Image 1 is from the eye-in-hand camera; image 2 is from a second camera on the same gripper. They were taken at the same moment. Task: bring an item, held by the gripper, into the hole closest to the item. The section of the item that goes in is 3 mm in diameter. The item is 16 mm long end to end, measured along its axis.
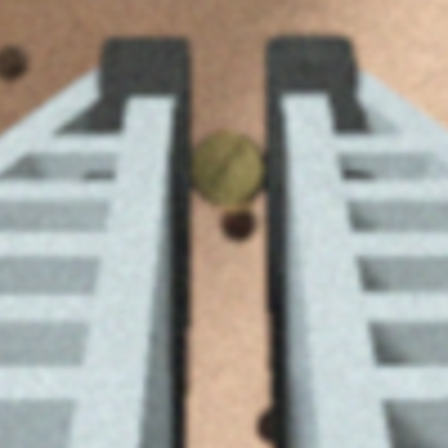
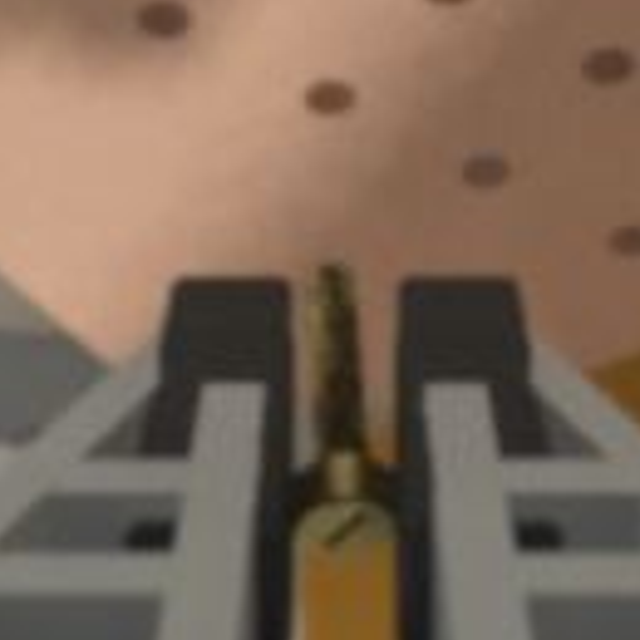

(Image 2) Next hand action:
Swing the item's tail end 3° left, pivoting on its tip. Shift the item 0.6 mm closer to the camera. Then guide it straight in.
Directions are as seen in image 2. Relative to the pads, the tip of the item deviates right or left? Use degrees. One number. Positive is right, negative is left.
-3
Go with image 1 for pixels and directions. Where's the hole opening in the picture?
x=239, y=223
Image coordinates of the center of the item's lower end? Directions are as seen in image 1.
x=238, y=197
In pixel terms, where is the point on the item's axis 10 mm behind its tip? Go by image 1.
x=231, y=180
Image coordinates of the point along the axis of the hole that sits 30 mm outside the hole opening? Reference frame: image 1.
x=240, y=175
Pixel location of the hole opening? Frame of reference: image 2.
x=330, y=98
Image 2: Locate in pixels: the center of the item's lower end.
x=331, y=276
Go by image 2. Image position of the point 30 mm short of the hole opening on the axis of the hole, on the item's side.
x=327, y=533
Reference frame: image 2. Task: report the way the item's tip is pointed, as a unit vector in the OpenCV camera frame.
[-0.05, -0.64, 0.76]
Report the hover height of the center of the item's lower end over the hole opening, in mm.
13.1
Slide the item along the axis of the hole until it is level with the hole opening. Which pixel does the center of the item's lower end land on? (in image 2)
x=331, y=105
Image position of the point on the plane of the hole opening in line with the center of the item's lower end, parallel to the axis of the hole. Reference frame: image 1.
x=237, y=216
